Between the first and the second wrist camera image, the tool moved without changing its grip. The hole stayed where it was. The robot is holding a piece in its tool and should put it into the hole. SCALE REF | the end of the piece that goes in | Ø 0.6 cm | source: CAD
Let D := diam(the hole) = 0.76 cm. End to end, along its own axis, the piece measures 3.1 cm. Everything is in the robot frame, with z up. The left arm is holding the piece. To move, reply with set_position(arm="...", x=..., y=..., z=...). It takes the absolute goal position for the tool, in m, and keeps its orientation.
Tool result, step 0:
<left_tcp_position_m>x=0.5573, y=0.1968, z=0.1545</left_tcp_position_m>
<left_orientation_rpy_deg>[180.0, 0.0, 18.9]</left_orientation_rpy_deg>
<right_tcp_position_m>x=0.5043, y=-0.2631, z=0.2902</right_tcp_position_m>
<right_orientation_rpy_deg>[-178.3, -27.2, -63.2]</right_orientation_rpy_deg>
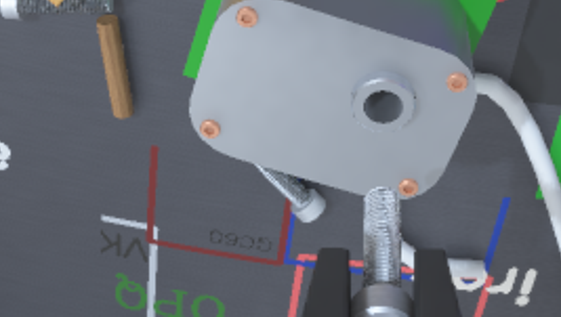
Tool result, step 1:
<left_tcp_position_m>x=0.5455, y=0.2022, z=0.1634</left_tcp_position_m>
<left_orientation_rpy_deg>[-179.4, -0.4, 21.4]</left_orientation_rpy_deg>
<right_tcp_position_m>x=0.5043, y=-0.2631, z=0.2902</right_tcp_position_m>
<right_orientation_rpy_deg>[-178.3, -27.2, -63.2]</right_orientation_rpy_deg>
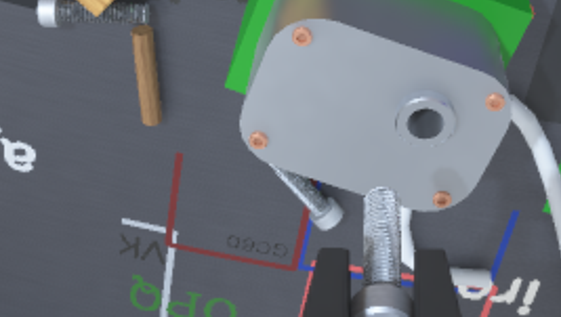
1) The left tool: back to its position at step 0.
set_position(arm="left", x=0.5573, y=0.1968, z=0.1545)
